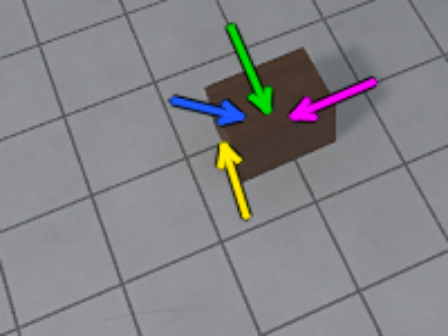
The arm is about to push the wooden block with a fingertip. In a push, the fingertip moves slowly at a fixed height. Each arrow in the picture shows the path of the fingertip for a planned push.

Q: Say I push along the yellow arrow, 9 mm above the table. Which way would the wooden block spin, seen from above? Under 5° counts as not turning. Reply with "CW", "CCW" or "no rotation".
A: CW
